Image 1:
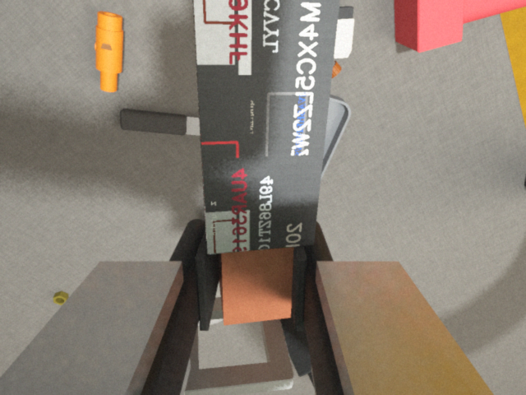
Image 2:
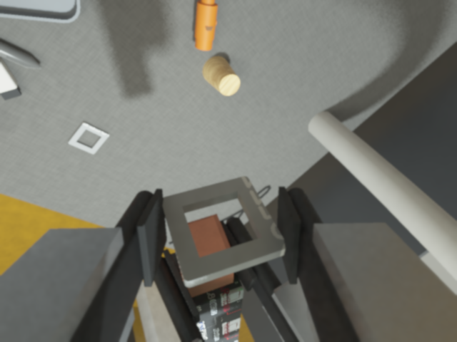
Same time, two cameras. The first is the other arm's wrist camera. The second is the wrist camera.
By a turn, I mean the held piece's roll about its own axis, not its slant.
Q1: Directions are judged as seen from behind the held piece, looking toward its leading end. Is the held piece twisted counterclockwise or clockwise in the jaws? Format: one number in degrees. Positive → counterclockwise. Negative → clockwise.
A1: 20
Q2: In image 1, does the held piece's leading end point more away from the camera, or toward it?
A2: toward
